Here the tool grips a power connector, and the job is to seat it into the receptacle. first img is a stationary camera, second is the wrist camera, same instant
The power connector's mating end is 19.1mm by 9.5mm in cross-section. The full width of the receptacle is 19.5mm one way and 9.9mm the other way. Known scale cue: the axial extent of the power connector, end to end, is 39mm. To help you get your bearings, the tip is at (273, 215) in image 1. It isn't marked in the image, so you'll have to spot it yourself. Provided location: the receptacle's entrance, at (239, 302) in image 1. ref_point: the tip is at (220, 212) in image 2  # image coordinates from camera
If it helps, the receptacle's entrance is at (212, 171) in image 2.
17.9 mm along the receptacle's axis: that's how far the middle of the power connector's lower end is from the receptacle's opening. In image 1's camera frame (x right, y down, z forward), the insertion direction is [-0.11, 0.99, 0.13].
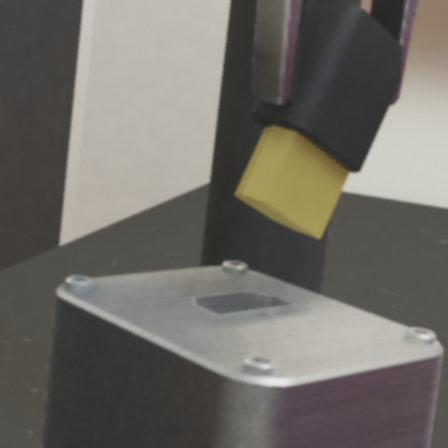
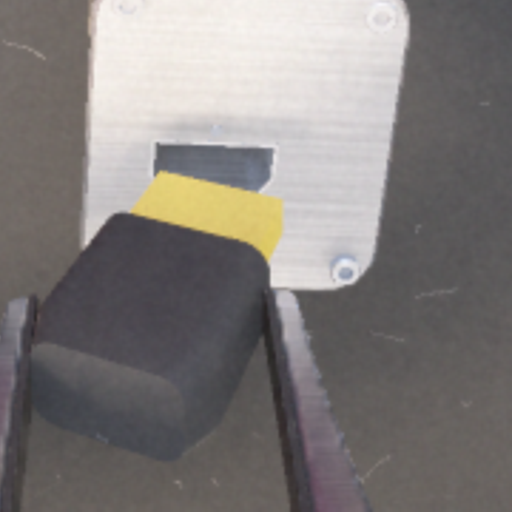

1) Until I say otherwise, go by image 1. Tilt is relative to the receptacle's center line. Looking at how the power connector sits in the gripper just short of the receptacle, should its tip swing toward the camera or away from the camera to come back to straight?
Its tip should swing 17° away from the camera.

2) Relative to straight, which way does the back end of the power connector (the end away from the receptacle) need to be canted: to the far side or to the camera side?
Camera side

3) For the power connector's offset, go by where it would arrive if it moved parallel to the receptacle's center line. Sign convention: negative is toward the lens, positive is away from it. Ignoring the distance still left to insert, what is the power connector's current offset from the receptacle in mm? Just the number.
-3.5

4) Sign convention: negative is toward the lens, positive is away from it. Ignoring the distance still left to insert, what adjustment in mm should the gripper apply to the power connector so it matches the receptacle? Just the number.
3.5

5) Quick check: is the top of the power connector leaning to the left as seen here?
No.

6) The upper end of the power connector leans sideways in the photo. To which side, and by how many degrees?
Right, 17°

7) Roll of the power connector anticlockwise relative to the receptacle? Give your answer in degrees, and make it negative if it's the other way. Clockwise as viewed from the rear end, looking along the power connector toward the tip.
5
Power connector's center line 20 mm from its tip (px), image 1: (318, 116)
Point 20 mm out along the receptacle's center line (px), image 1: (251, 197)
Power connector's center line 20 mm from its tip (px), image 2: (169, 297)
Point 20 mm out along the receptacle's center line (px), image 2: (221, 253)
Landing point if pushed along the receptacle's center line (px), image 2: (212, 142)
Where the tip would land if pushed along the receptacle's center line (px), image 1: (261, 310)

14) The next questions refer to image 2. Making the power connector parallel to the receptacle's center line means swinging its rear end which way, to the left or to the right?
Right

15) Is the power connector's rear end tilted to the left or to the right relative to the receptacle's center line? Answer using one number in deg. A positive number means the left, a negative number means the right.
24
